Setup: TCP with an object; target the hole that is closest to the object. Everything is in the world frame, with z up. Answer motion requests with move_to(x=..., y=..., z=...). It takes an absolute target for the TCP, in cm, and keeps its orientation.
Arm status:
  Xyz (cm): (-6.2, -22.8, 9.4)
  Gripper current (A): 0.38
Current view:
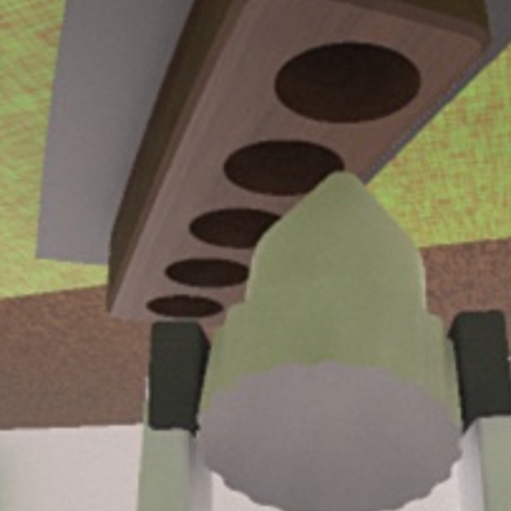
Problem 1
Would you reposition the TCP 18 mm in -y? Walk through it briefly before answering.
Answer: Now at (-6.2, -22.8, 9.4)
Move by (0.0, -1.8, 0.0)
x: -6.2 + 0.0 = -6.2
y: -22.8 - 1.8 = -24.6
z: 9.4 + 0.0 = 9.4
Answer: move_to(x=-6.2, y=-24.6, z=9.4)

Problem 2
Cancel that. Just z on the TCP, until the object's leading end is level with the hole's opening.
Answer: move_to(x=-6.2, y=-22.8, z=7.3)

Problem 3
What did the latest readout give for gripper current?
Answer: 0.38 A
